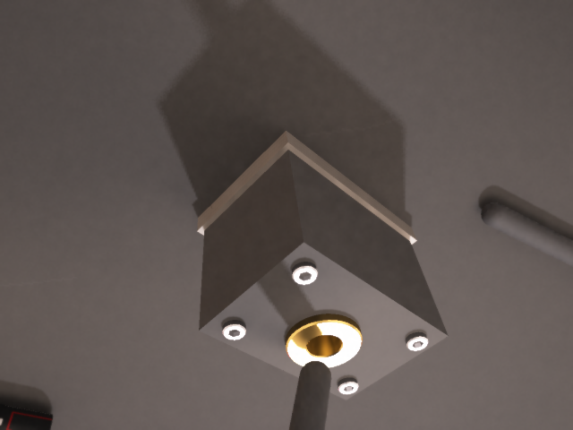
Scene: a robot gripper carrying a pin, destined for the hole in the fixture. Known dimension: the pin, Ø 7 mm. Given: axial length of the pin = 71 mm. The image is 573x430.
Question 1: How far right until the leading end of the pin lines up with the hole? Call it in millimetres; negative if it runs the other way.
2.2

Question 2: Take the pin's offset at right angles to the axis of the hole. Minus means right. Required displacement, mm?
-2.2 mm

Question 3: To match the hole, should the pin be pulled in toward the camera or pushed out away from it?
Pulled in

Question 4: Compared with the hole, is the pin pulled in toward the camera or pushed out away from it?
Pushed out

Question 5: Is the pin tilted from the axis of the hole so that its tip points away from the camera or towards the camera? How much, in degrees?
7° away

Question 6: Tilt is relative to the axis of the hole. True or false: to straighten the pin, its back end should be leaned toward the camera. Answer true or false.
false

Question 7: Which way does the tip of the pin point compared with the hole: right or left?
Right
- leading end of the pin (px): [317, 364]
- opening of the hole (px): [324, 346]
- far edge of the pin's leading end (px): [318, 369]
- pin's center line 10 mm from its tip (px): [311, 402]
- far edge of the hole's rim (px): [326, 356]
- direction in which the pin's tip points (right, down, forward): [0.18, -0.55, 0.82]
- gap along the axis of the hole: 3.1 mm
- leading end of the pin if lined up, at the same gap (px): [326, 358]
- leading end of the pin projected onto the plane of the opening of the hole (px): [315, 353]
